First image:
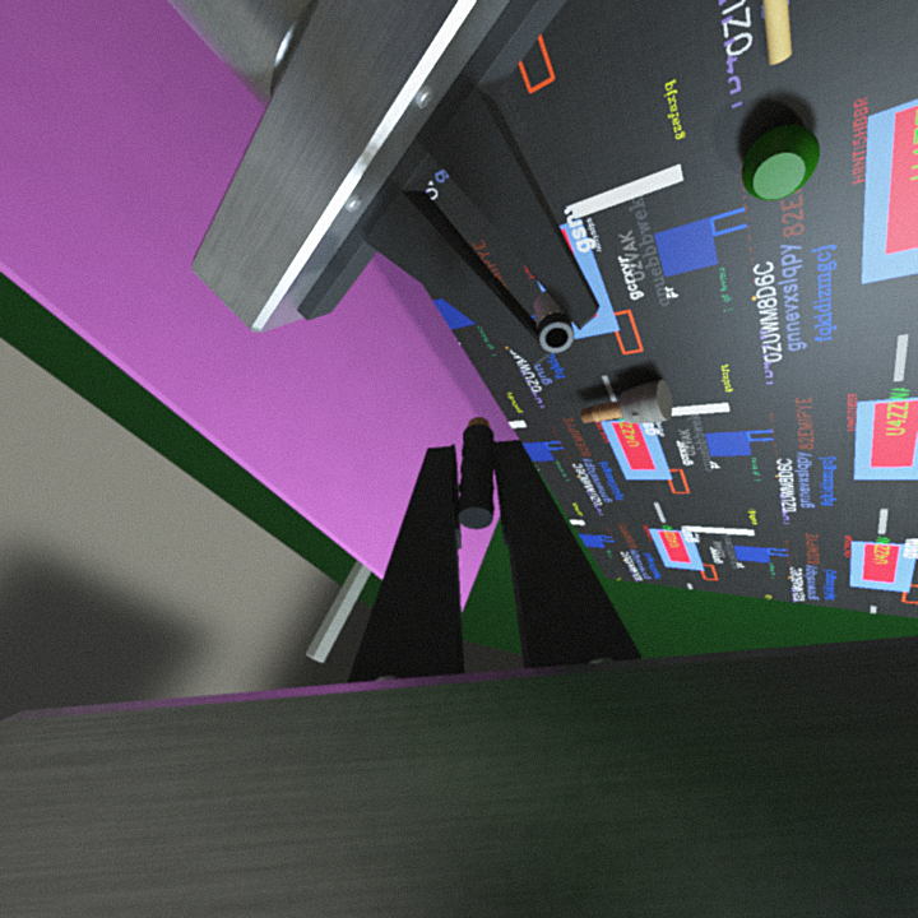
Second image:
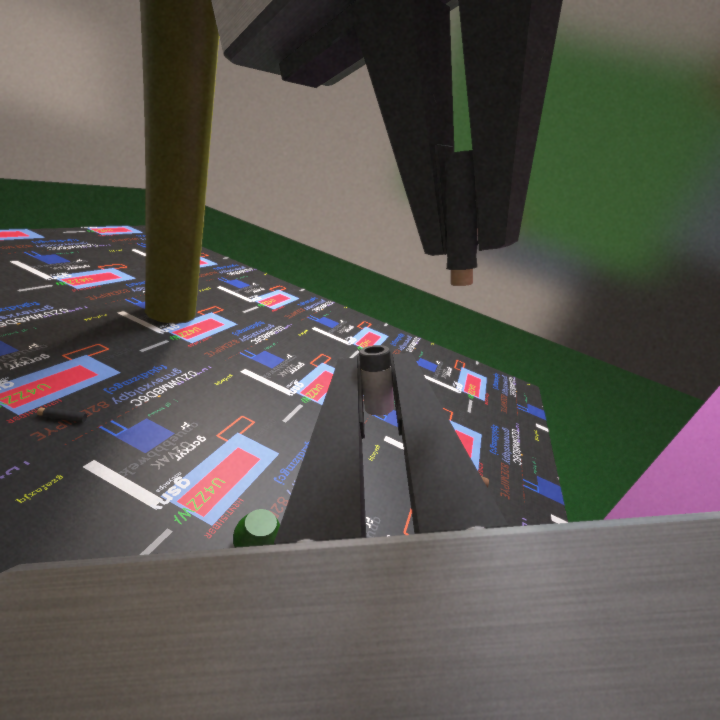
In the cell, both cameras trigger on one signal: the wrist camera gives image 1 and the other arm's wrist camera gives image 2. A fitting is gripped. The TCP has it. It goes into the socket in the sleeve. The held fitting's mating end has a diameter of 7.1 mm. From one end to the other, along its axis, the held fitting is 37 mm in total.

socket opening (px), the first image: (556, 338)
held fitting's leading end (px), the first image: (478, 425)
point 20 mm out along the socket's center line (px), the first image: (563, 372)
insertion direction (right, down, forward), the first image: [0.04, -0.69, 0.73]
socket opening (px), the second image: (374, 349)
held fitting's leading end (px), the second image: (461, 284)
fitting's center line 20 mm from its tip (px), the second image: (461, 218)
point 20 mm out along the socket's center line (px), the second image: (369, 294)
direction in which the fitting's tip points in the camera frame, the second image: [0.09, 0.93, 0.36]
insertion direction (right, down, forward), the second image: [0.09, 0.93, 0.37]
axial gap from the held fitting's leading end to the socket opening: 21.8 mm
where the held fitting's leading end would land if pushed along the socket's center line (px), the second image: (461, 347)
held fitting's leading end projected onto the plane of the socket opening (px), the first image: (480, 385)
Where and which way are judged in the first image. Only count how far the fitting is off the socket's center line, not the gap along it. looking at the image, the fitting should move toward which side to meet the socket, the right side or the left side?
the right side
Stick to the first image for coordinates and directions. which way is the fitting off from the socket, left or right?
left
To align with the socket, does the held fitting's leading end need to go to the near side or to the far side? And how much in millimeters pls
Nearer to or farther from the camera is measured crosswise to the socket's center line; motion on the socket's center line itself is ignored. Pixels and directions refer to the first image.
15.8 mm to the near side
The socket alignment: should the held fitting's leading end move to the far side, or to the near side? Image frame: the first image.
near side
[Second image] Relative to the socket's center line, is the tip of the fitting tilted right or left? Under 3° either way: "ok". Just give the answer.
ok
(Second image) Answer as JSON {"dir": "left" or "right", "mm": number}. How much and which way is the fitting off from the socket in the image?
{"dir": "right", "mm": 30.4}
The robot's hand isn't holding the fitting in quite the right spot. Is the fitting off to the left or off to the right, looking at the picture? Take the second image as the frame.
It's off to the right.
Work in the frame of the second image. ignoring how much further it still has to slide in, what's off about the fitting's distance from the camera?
it's too close
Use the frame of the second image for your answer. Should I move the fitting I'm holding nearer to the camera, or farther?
I should move it farther.
